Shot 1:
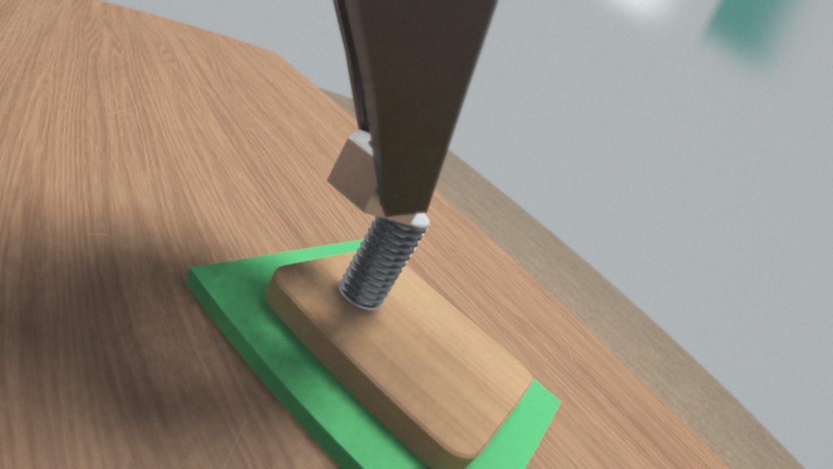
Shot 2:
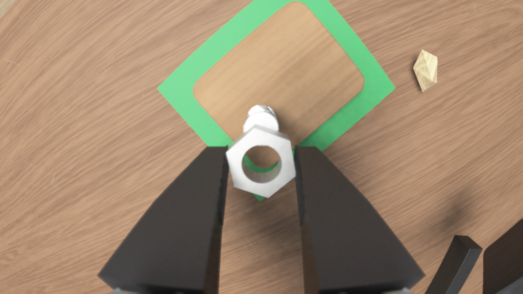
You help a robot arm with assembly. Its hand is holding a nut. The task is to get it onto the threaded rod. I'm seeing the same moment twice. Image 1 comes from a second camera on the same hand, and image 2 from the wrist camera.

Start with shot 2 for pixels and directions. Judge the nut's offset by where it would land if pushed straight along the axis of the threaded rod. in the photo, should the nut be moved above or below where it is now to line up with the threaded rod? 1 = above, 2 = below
1
